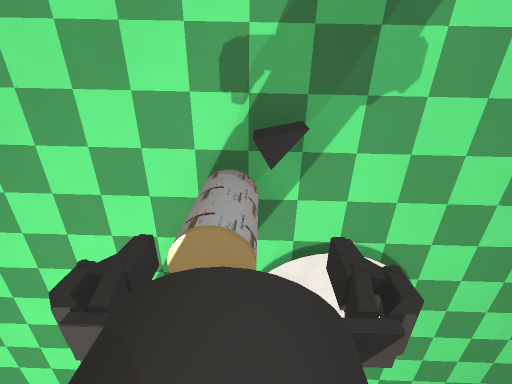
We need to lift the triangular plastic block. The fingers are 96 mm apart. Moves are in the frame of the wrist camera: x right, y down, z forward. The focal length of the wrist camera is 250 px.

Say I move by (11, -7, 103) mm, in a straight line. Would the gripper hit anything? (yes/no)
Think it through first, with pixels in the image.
Path of the gripper's tip: (241, 252) to (258, 219)
Height above the table: 153 mm to 57 mm
After 34 mm, a finger hits the can at (172, 247).
Answer: yes

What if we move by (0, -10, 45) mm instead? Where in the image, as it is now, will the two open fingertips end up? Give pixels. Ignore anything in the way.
(180, 222) and (310, 224)

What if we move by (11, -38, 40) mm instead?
(193, 184) and (327, 186)
